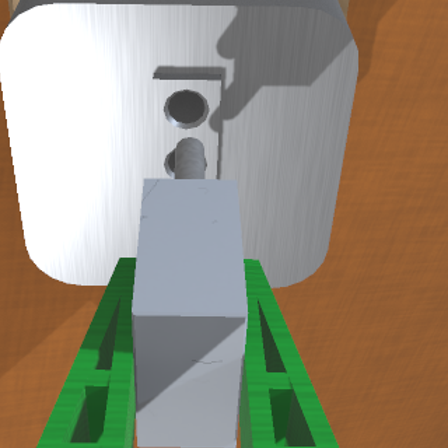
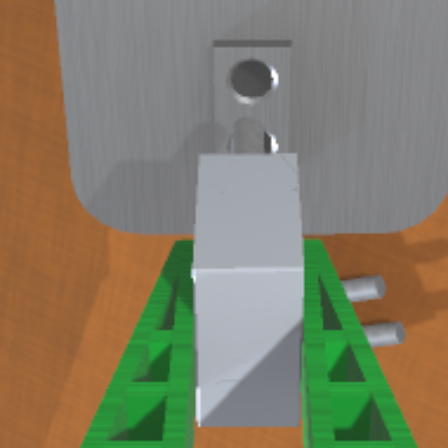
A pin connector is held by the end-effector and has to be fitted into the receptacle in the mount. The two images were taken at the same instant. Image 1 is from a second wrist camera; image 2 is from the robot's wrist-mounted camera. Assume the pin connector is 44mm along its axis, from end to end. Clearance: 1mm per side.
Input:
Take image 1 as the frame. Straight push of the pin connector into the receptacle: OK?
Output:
Yes. It's lined up and straight, so guide it straight in.
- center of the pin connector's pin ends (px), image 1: [189, 179]
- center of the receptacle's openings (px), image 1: [185, 137]
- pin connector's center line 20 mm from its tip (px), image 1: [188, 257]
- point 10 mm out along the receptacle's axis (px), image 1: [185, 168]
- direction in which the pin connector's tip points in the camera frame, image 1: [0.01, -0.59, 0.80]
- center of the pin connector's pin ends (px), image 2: [248, 164]
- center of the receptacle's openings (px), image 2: [252, 114]
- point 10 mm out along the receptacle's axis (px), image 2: [252, 146]
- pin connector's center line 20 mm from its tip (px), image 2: [248, 240]
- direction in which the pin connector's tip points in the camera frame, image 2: [0.01, -0.55, 0.83]
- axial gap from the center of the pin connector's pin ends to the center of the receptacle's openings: 14.2 mm
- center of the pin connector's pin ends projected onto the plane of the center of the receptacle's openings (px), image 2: [247, 118]
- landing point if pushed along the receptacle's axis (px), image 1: [189, 134]
